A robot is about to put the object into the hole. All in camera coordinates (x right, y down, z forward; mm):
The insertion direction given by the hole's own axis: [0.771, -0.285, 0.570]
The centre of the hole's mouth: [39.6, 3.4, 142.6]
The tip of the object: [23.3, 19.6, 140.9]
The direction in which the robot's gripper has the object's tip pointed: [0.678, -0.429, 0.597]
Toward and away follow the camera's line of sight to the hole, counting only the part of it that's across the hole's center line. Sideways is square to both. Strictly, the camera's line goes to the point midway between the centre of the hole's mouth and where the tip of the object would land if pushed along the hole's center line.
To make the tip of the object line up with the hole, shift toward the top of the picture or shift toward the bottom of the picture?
Up
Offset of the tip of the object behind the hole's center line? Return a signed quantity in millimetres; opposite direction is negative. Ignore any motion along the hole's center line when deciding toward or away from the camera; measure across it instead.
12.3
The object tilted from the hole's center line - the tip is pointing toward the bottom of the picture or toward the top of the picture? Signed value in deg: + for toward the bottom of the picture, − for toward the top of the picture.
-10
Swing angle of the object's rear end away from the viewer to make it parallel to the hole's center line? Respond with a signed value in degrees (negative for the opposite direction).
0
